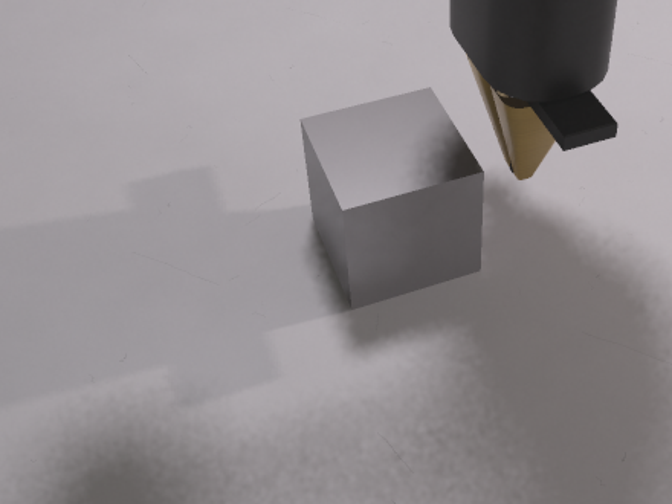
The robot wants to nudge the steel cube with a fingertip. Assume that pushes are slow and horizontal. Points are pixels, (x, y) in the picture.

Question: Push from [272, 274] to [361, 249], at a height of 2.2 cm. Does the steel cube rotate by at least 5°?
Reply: Yes.
